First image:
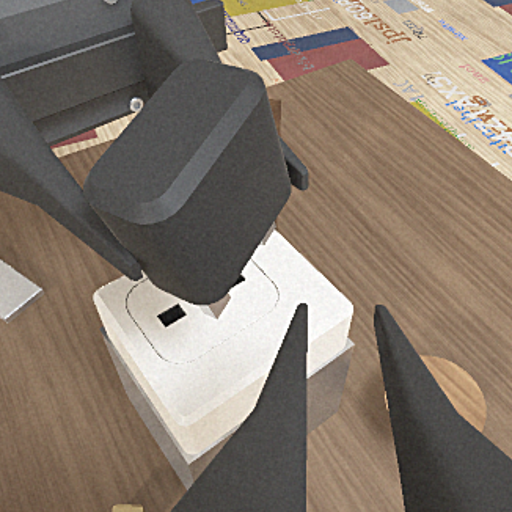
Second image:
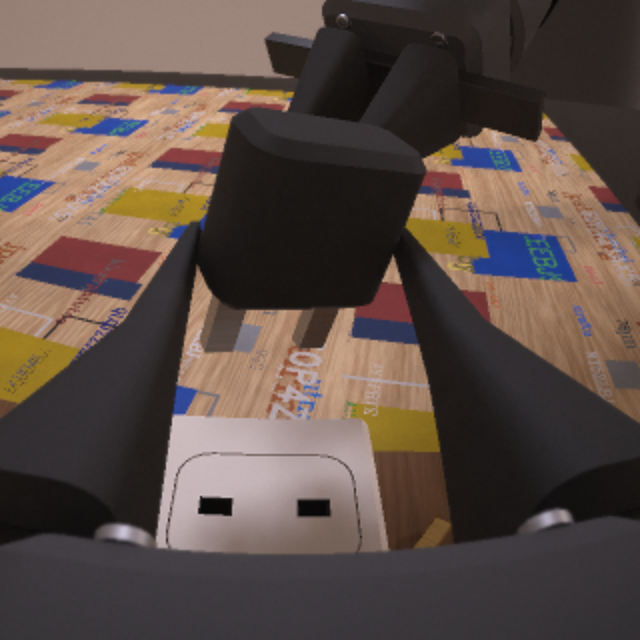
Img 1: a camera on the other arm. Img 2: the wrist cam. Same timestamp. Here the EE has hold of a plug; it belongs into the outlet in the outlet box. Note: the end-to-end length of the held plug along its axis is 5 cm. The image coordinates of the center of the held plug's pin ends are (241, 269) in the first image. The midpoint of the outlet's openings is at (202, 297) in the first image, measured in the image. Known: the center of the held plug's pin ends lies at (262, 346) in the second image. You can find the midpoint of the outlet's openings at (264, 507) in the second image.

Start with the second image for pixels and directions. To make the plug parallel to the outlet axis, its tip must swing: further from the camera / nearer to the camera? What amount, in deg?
nearer, 1°
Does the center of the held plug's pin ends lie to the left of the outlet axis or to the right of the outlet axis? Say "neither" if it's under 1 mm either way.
left
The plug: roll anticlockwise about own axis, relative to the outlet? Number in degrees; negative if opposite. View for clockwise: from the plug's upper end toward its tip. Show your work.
Across its tip, its midline runs from (201, 348) to (318, 343)
Matched to the outlet, that would run from (199, 331) to (324, 359)
So it's rolled about 22° anticlockwise
=> 22
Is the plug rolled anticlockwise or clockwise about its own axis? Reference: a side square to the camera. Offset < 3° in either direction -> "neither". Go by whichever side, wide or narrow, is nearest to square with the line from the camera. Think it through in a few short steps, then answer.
Across its tip, its midline runs from (201, 348) to (318, 343)
Square to the camera, that would run from (201, 324) to (324, 367)
So it's rolled about 33° anticlockwise
=> anticlockwise
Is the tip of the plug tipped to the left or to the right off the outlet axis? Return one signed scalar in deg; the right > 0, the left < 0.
-14
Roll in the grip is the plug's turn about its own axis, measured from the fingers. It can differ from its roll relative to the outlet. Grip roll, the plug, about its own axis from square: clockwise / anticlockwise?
anticlockwise
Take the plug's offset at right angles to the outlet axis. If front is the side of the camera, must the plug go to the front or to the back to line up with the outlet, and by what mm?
To the front, 19.8 mm.
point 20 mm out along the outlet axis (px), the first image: (196, 255)
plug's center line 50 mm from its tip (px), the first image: (172, 125)
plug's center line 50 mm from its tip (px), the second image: (336, 132)
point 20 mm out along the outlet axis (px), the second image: (268, 452)
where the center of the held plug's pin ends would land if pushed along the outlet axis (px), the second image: (259, 445)
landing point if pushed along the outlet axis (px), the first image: (244, 338)
